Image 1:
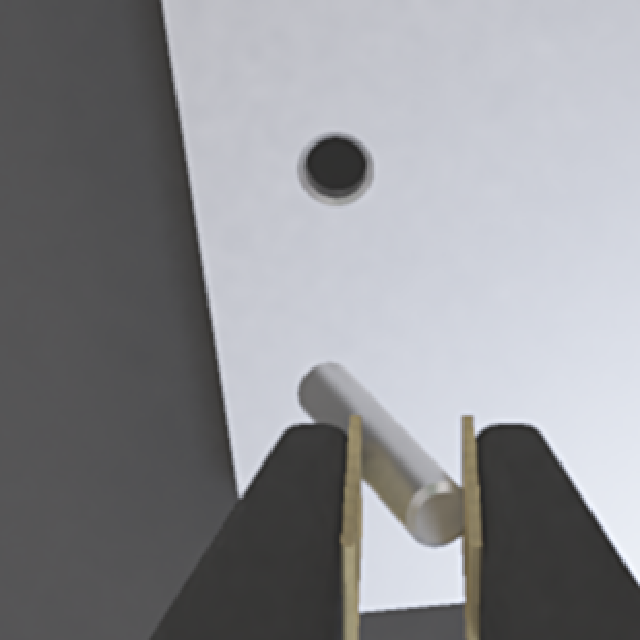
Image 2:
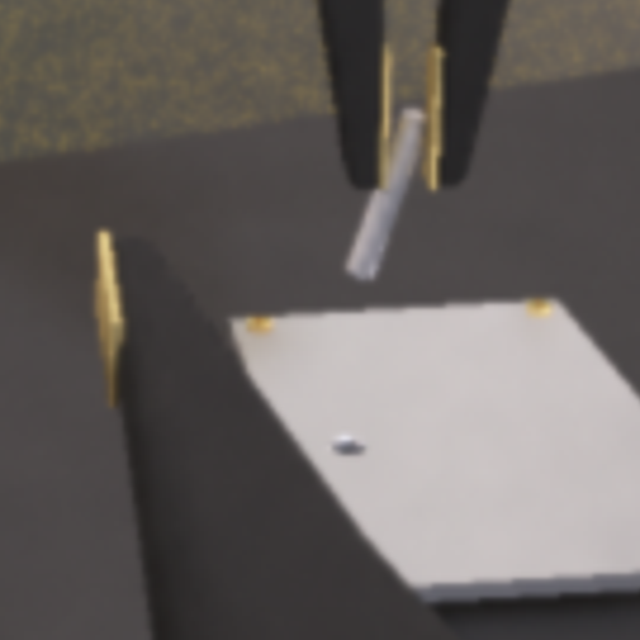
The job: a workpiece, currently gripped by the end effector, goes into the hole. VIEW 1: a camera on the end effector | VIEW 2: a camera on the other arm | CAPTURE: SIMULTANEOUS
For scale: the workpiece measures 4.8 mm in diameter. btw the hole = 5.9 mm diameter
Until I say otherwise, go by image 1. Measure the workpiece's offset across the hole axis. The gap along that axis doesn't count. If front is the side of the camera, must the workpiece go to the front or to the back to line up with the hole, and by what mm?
To the front, 6.7 mm.
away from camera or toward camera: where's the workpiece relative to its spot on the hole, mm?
away from camera, 6.7 mm
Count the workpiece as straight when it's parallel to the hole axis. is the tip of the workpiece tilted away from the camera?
yes
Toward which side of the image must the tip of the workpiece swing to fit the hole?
Right
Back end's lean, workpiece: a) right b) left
a
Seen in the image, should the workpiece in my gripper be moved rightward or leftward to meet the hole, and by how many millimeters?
Leftward, 0.9 mm
